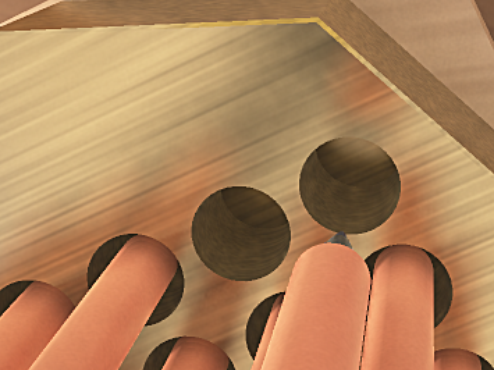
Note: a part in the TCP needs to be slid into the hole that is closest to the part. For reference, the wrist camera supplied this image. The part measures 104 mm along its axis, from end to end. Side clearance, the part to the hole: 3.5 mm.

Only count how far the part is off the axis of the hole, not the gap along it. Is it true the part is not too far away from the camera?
No
